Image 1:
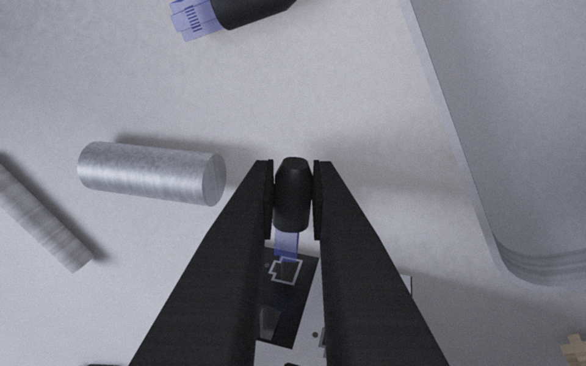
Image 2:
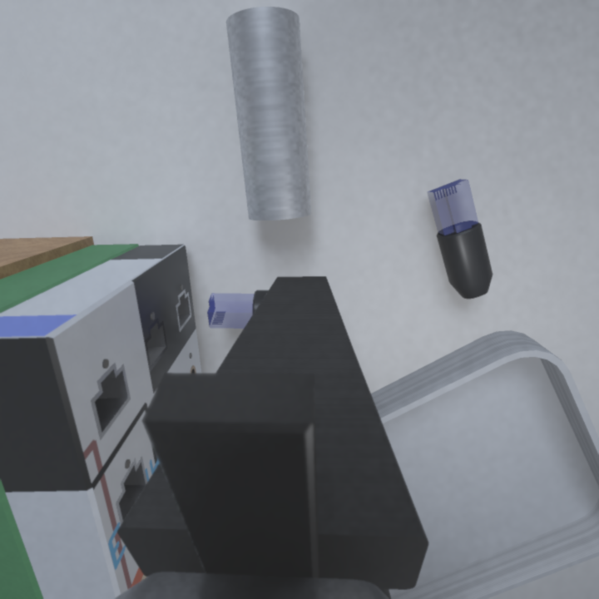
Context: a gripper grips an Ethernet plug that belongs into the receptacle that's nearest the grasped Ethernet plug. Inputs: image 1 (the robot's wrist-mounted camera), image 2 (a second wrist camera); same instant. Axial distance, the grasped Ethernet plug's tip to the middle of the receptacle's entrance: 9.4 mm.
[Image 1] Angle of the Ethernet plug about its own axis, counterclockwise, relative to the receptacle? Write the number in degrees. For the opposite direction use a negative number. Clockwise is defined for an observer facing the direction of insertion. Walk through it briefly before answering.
Across its tip, its midline runs from [277, 251] to [299, 252]
Matched to the receptacle, that would run from [277, 249] to [298, 254]
So it's rolled about 15° counterclockwise
Answer: 15

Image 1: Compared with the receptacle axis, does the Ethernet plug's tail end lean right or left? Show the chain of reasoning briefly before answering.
Tip at [288, 251]
30 mm back along its center line: [293, 187]
If it were straight, that would be at [289, 187]
The difference has a component of 3.5 px right
At about 2.85 px/mm, that's 3.5 / 2.85 = 1.2 mm
Its tail end leans asin(1.2 / 30) = 2° that way, so its tip points left
Answer: right

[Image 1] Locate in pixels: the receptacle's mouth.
[287, 270]

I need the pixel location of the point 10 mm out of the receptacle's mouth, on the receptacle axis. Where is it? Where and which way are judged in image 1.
[287, 251]

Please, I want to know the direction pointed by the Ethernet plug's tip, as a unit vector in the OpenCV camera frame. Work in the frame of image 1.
[-0.07, 0.85, 0.52]

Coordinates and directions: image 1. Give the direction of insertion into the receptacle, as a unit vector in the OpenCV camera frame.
[-0.03, 0.86, 0.52]

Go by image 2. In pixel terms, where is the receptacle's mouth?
[184, 311]

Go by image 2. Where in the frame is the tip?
[211, 310]

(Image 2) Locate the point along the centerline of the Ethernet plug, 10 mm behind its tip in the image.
[240, 310]

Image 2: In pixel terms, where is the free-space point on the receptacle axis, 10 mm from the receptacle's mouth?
[212, 310]

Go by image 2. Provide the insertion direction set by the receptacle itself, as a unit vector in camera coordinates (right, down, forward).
[-1.00, 0.02, 0.01]

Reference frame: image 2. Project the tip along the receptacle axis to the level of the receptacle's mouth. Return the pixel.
[184, 310]

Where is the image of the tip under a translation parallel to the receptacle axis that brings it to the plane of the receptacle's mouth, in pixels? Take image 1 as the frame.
[287, 269]

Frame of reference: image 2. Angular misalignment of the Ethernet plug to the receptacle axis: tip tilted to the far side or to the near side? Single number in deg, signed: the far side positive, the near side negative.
-1
